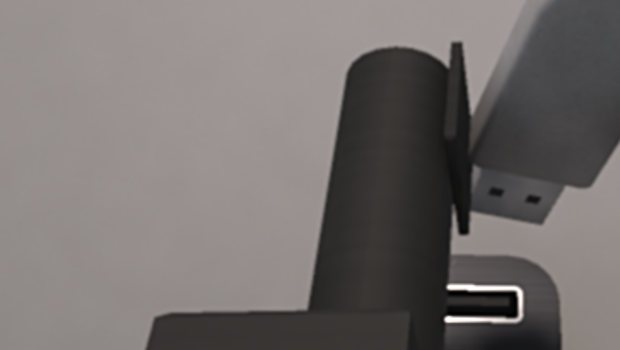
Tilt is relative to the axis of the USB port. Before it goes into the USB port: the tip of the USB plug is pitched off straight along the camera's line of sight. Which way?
Toward the lens
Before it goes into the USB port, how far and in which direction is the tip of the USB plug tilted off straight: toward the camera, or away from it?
2° toward the camera
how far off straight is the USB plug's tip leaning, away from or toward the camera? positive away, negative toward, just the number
-2°
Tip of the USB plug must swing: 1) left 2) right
2
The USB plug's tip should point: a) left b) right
b
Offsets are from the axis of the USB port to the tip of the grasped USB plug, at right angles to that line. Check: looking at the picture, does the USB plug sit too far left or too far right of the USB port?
Too far right
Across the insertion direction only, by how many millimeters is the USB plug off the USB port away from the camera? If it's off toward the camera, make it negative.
+3.5 mm
